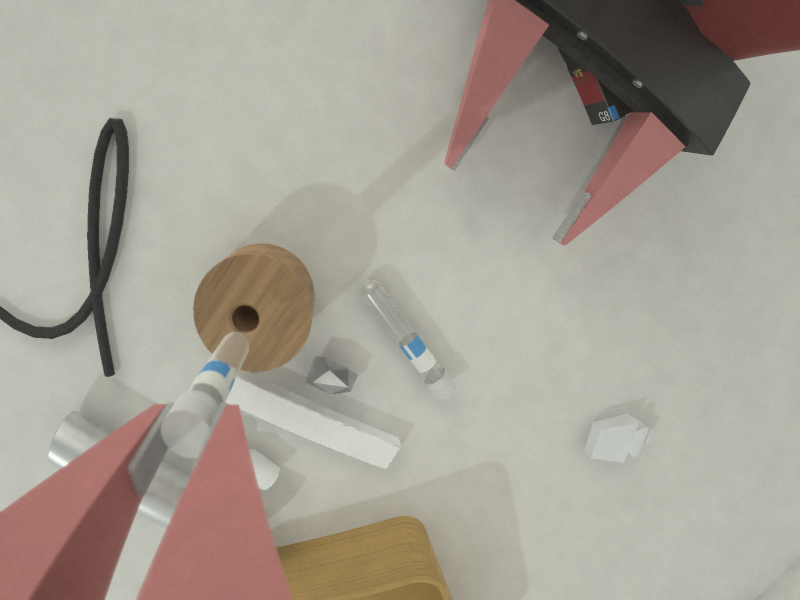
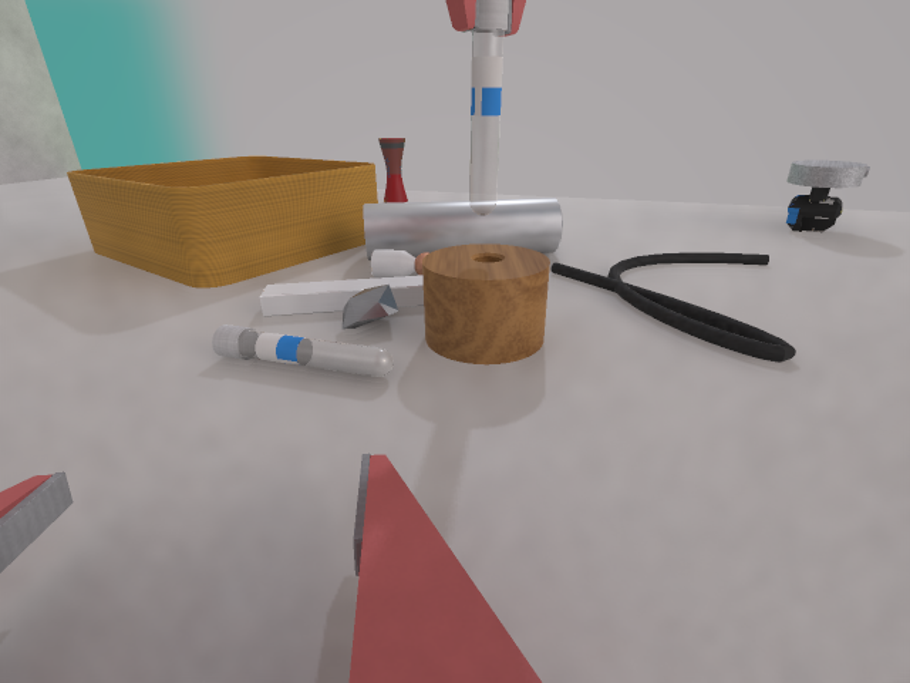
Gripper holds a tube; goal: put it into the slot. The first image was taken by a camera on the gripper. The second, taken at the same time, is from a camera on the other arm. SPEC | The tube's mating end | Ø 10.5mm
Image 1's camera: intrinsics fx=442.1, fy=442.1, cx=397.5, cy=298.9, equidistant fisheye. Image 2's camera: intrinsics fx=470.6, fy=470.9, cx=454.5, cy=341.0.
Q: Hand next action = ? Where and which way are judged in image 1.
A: Tilt the tube's tail end 3° down in the image, pivoting on its tip. Shift the tube 4 mm up in the image. Then push it straight in.
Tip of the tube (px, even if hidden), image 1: (237, 342)
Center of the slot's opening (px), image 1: (244, 319)
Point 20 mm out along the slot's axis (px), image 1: (235, 335)
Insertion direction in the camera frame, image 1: [-0.15, -0.25, 0.96]
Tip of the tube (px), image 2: (482, 214)
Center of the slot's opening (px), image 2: (487, 257)
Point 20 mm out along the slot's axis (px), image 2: (488, 206)
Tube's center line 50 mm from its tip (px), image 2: (487, 68)
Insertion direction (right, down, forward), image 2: [0.01, 0.90, 0.44]
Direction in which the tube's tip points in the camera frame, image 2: [0.00, 0.88, 0.48]
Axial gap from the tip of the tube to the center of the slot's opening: 16 mm
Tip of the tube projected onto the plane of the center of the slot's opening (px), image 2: (482, 255)
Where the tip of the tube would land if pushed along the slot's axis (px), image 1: (245, 328)
